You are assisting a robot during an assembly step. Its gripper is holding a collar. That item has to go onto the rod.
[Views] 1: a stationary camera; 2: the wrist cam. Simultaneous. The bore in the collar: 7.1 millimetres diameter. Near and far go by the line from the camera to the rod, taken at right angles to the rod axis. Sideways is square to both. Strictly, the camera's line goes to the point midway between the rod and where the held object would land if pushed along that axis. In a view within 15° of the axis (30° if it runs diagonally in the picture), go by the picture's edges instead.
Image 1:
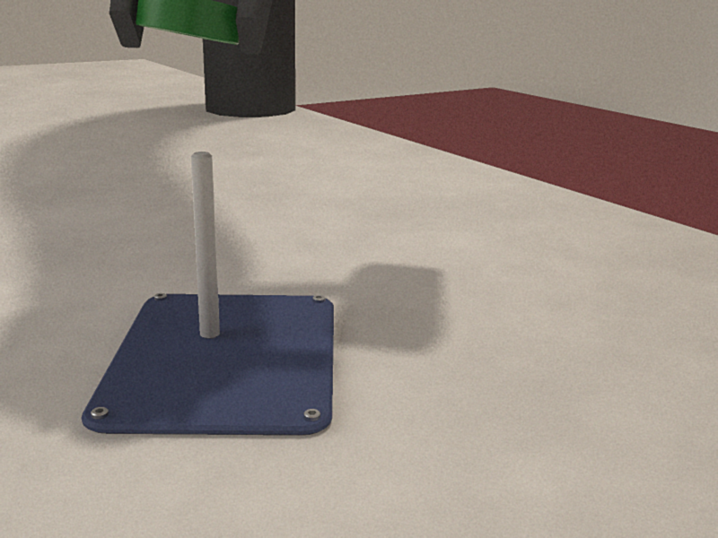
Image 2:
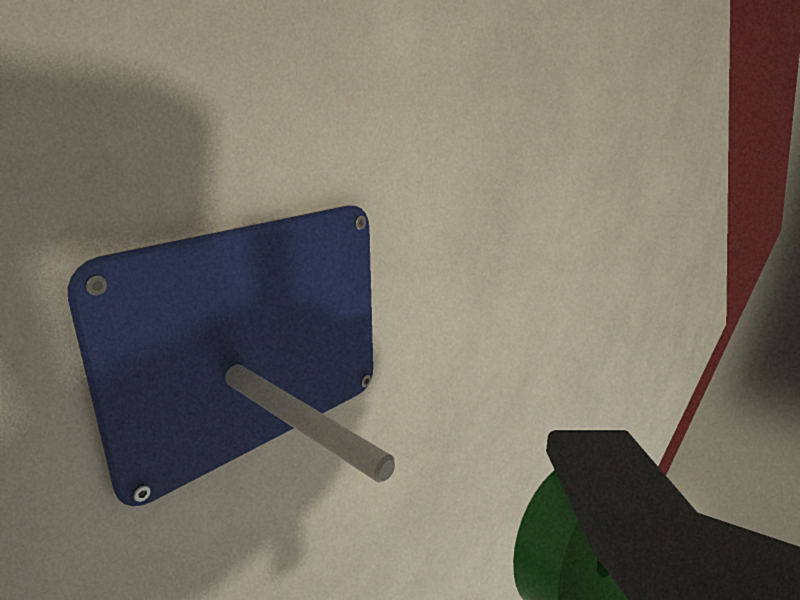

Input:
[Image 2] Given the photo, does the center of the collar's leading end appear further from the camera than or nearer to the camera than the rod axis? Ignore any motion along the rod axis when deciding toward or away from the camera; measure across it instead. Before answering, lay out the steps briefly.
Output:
Image 2: leading end at (562, 532), rod at (387, 470)
Image 1: leading end at (187, 34), rod at (201, 153)
Let g be the gap along the axis, d the offset away from image 2's camera, and s the offset downward in image 2
s ≈ -6.9 mm
In image 2 it looks 32.9 mm out along the axis: 0.83 g + 0.56 d + 0.02 s = 32.9
In image 1 it looks -2.1 mm across the axis (right is positive): -0.83 d - 0.56 s = -2.1
Solving: g = 35.0 mm, d = 7.2 mm
Final answer: Further

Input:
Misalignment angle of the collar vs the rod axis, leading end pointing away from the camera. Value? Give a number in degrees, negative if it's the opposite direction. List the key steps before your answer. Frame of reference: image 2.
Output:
Leading end at (562, 532)
10 mm back along its center line: (612, 559)
If it were straight, that would be at (616, 562)
The difference has a component of 3.2 px nearer to the camera
At about 1.49 px/mm, that's 3.2 / 1.49 = 2.1 mm
Its rear end leans asin(2.1 / 10) = 12° that way, so its leading end points further from the camera
Final answer: +12

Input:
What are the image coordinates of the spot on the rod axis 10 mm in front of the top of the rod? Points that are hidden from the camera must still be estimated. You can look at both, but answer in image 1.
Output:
(199, 119)

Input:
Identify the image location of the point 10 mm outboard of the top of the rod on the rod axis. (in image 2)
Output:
(423, 492)

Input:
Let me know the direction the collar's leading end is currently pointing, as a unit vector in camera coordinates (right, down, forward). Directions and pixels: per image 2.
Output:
[-0.61, -0.12, 0.78]

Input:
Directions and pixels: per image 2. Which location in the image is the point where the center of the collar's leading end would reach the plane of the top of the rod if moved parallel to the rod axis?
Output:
(419, 450)

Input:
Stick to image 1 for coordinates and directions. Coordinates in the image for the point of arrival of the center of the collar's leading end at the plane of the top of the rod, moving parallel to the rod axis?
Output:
(194, 161)

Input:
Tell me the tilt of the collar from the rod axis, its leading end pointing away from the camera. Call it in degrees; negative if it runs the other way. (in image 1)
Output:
-6

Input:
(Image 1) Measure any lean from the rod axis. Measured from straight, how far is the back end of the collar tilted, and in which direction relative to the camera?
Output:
6°, away from the camera
